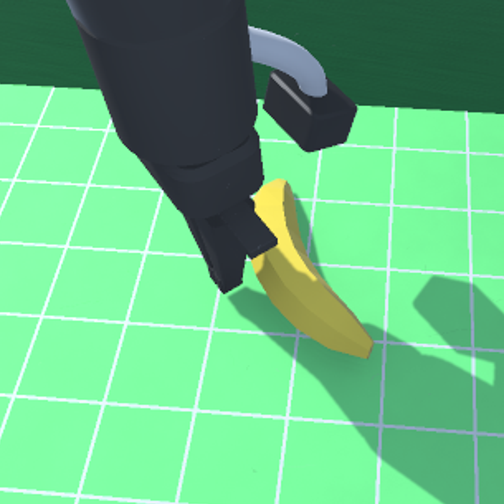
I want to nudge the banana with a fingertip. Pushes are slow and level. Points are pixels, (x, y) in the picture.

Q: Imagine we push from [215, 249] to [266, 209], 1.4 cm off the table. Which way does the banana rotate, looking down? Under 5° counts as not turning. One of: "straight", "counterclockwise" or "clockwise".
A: clockwise
